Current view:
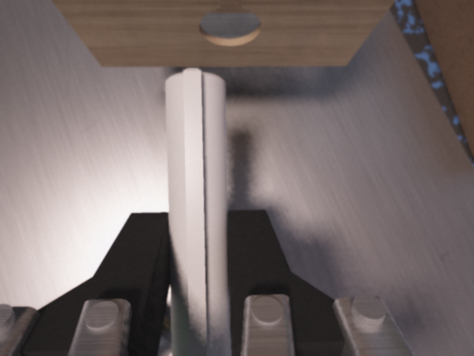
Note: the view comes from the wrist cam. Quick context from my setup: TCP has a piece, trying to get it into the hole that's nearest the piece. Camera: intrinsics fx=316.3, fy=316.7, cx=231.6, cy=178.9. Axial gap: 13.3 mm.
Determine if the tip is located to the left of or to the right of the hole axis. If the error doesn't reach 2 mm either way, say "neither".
Left
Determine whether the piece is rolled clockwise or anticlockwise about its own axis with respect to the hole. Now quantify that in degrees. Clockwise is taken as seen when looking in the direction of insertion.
0°
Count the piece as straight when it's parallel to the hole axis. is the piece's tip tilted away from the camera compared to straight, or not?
no
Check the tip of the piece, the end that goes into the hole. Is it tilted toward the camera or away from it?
Toward the camera
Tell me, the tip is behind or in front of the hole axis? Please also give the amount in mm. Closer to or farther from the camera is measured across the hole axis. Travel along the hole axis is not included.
0 mm
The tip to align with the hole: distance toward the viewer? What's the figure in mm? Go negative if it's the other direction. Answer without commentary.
0
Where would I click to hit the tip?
(195, 80)
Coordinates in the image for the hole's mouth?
(230, 28)
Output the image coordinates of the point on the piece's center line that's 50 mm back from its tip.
(200, 295)
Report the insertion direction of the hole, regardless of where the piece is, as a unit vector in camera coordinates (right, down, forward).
[-0.02, -0.99, 0.15]
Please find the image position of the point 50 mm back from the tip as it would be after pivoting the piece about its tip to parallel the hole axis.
(196, 307)
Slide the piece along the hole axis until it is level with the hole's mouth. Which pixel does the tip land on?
(195, 27)
